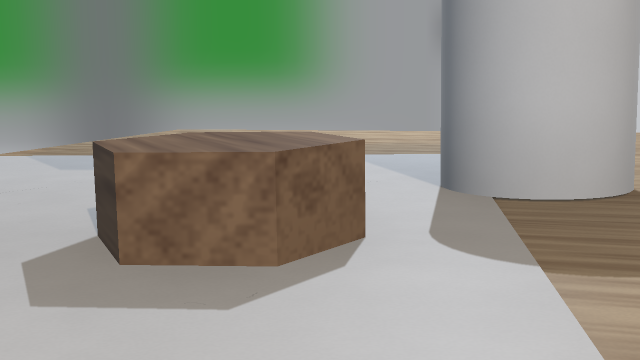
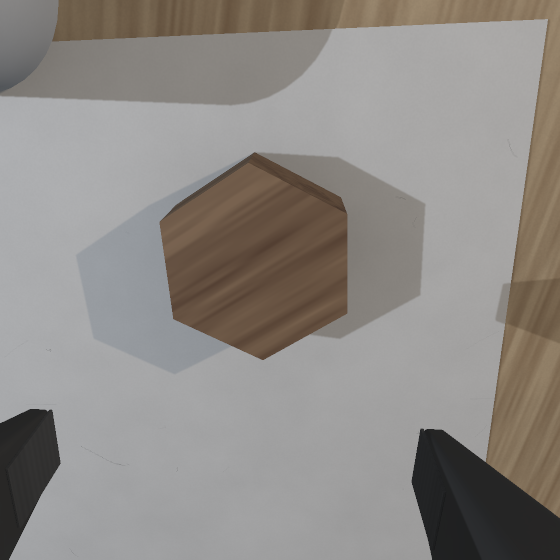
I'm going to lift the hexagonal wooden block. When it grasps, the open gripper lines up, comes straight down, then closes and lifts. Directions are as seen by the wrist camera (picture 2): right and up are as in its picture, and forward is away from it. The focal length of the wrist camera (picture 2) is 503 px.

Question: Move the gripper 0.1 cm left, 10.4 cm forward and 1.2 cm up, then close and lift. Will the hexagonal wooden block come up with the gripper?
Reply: No.

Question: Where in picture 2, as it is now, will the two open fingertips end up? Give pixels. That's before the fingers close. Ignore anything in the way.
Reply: (162, 333) and (347, 342)

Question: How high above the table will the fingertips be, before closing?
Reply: 1.2 cm

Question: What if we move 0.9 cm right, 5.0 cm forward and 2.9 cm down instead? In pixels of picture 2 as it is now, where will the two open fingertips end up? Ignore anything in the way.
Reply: (154, 477) and (402, 490)

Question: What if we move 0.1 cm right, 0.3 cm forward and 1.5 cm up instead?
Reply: (68, 369) and (418, 386)
